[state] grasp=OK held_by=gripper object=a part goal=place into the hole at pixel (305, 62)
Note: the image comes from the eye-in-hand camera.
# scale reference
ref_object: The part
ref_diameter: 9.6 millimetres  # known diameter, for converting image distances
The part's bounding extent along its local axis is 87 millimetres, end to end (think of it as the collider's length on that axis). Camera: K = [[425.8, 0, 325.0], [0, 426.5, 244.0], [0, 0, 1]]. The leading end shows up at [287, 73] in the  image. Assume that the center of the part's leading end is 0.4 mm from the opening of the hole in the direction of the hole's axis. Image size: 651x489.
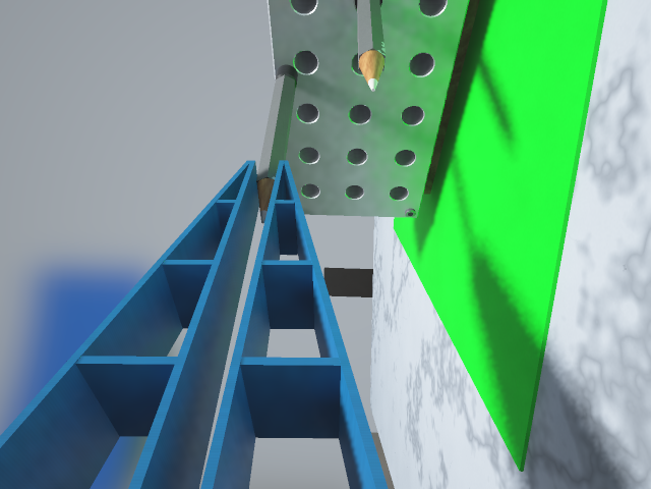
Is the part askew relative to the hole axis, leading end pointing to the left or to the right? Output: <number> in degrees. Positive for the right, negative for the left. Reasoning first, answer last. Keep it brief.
Leading end at [287, 73]
50 mm back along its center line: [275, 147]
If it were straight, that would be at [274, 140]
The difference has a component of 2.0 px to the right
At about 2.66 px/mm, that's 2.0 / 2.66 = 0.8 mm
Its tail end leans asin(0.8 / 50) = 1° that way, so its leading end points to the left
Answer: -1
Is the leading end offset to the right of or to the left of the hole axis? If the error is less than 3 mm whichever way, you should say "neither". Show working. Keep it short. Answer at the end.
Leading end at [287, 73], hole at [305, 62]
Gap along the axis ≈ 0.4 mm
Pushed straight in, it lands at [287, 72]
Its miss has a component of 16.4 px to the left
Scale that way ≈ 2.25 px/mm
Offset = 16.4 / 2.25 = 7.3 mm
Answer: left
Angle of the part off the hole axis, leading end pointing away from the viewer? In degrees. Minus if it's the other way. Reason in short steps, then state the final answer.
Leading end at [287, 73]
50 mm back along its center line: [275, 147]
If it were straight, that would be at [274, 140]
The difference has a component of 7.4 px away from the viewer
At about 2.14 px/mm, that's 7.4 / 2.14 = 3.5 mm
Its tail end leans asin(3.5 / 50) = 4° that way, so its leading end points toward the viewer
Answer: -4
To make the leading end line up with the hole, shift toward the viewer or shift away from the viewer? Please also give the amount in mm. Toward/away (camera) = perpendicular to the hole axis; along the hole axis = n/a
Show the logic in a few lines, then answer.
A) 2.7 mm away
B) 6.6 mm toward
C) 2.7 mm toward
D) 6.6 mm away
Leading end at [287, 73], hole at [305, 62]
Gap along the axis ≈ 0.4 mm
Pushed straight in, it lands at [287, 72]
Its miss has a component of 13.9 px away from the viewer
Scale that way ≈ 2.12 px/mm
Offset = 13.9 / 2.12 = 6.6 mm
Answer: B
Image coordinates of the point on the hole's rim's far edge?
[303, 73]
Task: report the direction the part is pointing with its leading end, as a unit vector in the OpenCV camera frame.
[0.04, -0.81, 0.59]
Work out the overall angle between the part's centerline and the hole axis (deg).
4
